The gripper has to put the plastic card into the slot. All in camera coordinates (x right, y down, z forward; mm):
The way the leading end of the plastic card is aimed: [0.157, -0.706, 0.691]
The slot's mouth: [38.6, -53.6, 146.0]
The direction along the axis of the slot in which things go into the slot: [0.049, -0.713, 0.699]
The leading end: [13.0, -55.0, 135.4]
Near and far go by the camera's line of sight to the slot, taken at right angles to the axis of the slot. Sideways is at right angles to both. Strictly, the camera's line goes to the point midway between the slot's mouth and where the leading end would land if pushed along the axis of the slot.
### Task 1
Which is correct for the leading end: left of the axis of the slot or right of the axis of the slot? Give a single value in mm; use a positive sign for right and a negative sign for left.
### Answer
-21.6

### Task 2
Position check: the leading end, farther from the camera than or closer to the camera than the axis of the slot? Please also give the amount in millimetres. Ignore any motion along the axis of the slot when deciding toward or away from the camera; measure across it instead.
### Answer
closer, 15.5 mm

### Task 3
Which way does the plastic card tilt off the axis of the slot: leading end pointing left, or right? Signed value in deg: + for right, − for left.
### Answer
6
